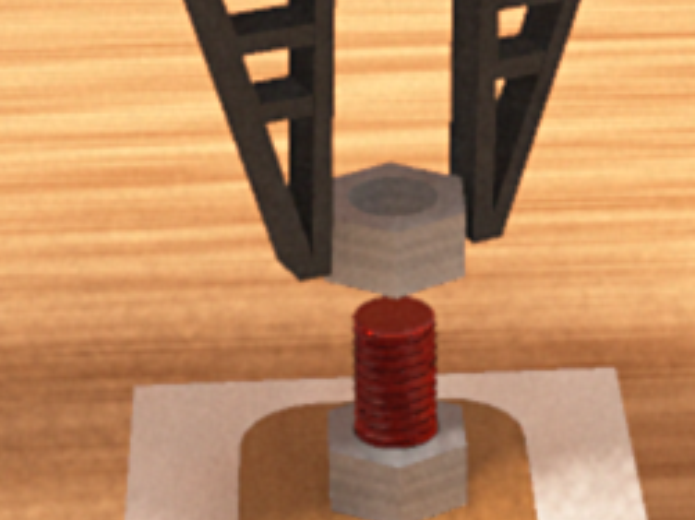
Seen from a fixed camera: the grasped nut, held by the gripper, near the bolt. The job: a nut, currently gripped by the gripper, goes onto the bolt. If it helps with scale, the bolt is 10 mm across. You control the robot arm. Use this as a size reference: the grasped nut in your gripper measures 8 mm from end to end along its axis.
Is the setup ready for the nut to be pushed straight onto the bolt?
Yes. It's lined up and straight, so guide it straight on.
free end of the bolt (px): [394, 313]
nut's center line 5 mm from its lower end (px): [393, 223]
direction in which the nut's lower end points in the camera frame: [-0.04, 0.89, 0.45]
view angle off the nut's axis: 62 degrees
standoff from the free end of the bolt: 6.7 mm
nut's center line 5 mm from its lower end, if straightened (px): [393, 223]
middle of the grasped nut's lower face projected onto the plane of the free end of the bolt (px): [394, 313]
